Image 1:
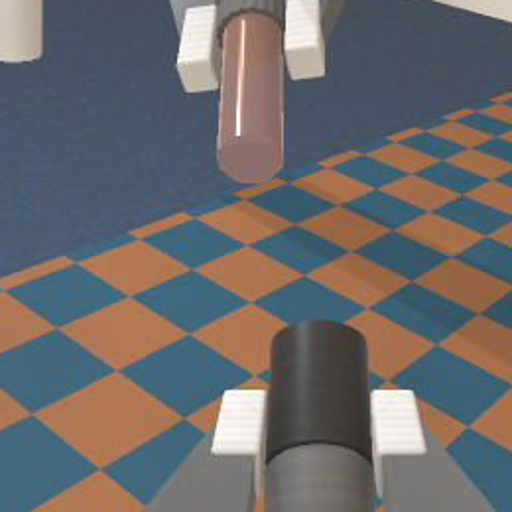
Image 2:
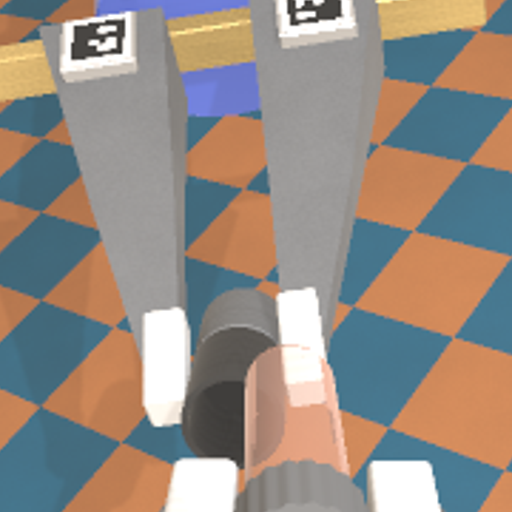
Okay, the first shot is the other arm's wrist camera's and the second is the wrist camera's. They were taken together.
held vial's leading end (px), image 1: (250, 162)
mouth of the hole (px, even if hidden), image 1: (319, 347)
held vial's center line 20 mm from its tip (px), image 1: (251, 95)
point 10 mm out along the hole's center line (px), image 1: (319, 303)
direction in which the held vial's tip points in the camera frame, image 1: [0.04, 0.73, -0.68]
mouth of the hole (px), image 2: (232, 422)
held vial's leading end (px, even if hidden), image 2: (289, 383)
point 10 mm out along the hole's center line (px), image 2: (229, 448)
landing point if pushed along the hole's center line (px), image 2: (291, 312)
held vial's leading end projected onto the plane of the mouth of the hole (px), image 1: (241, 289)
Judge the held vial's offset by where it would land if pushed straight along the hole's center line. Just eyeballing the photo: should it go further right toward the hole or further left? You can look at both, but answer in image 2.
It should go further left.
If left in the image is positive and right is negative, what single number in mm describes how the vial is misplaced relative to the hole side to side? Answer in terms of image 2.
-9 mm
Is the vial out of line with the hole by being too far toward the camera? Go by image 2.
Yes
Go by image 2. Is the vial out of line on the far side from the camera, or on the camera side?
On the camera side, 21 mm.
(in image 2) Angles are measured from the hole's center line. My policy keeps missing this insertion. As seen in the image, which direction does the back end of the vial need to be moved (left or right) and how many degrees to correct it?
Left, 2.4 degrees
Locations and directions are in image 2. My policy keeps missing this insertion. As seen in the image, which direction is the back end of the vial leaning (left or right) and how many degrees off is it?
Right, 2.4 degrees
